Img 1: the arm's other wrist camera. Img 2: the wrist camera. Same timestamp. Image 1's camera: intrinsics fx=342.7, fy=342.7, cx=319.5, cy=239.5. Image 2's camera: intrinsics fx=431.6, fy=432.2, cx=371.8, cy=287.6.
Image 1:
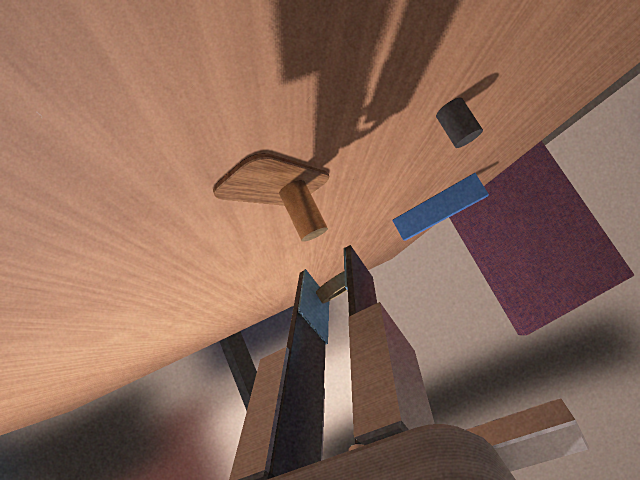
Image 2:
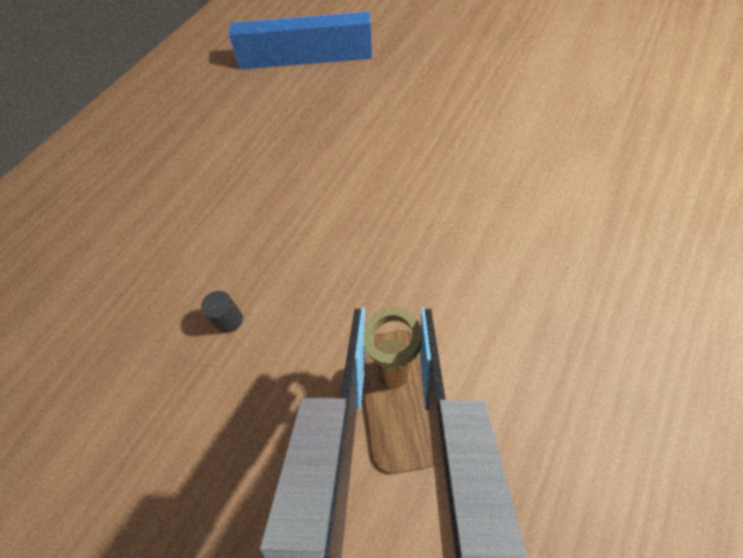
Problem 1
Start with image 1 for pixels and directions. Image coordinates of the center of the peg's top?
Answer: (314, 234)
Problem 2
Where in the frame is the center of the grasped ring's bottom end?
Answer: (335, 280)
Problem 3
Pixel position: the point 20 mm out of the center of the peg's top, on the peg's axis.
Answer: (330, 266)
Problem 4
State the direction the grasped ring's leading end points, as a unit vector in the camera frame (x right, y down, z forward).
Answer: [-0.53, -0.81, 0.26]
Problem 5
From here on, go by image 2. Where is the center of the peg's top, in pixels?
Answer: (393, 355)
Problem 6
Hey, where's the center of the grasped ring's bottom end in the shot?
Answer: (393, 339)
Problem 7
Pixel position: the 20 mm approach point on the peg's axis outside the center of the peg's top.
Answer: (393, 340)
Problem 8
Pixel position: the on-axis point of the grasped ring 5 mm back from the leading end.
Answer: (392, 335)
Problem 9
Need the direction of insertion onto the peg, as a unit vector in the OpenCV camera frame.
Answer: [0.04, 0.47, 0.88]
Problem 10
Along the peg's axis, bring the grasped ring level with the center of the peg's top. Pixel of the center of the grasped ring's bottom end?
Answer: (393, 361)
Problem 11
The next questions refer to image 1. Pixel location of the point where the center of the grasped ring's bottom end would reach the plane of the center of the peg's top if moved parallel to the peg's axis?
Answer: (312, 234)
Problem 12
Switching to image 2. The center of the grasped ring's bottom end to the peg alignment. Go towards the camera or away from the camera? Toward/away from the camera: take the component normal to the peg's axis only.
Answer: Away
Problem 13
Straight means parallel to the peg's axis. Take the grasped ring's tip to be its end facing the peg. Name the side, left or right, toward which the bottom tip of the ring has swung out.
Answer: right
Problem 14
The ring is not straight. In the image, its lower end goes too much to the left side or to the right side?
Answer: right
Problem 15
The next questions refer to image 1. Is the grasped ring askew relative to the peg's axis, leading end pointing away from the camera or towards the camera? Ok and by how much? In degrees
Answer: 3 deg away
